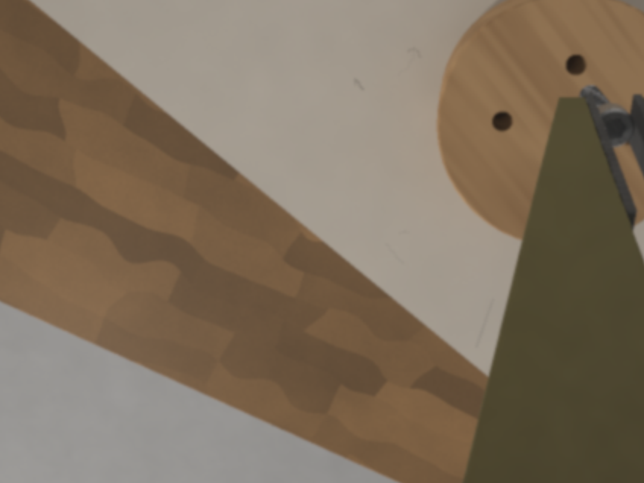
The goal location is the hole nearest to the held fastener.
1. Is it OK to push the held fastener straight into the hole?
No. Tilt the held fastener's back end 2 deg up in the image, pivoting on its tip. Shift the held fastener 0.9 mm right and 3.5 mm up in the image. Then guide it straight in.
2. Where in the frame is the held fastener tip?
(589, 95)
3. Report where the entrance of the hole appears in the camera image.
(576, 64)
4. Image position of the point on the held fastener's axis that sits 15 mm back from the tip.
(602, 111)
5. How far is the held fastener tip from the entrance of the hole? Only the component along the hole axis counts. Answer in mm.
Unclear from nearly end-on: probably 16 to 34 mm. A side view would settle it.
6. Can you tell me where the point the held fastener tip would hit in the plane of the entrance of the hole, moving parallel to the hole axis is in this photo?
(571, 77)
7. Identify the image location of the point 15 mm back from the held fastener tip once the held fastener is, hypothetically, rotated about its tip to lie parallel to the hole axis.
(604, 109)
